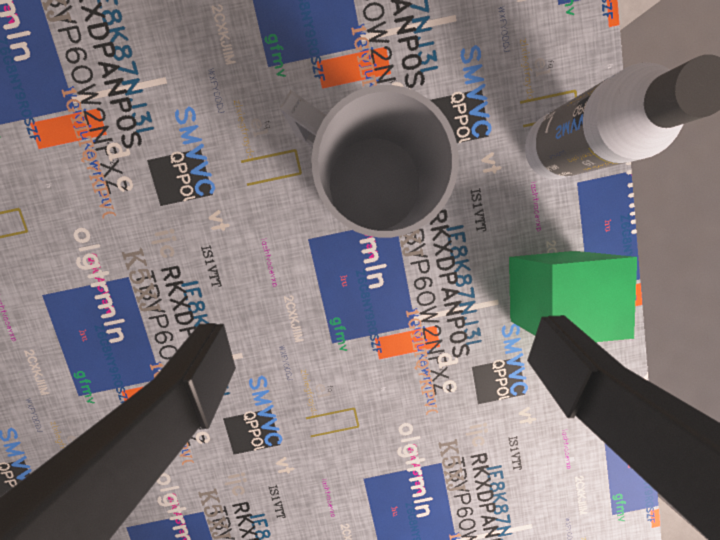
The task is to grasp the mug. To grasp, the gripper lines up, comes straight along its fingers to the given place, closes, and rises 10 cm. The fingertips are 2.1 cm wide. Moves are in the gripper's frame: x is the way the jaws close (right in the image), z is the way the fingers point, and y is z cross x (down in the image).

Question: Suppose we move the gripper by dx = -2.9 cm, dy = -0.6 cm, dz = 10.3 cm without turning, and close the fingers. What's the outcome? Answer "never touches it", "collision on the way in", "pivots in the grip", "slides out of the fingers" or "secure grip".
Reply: collision on the way in
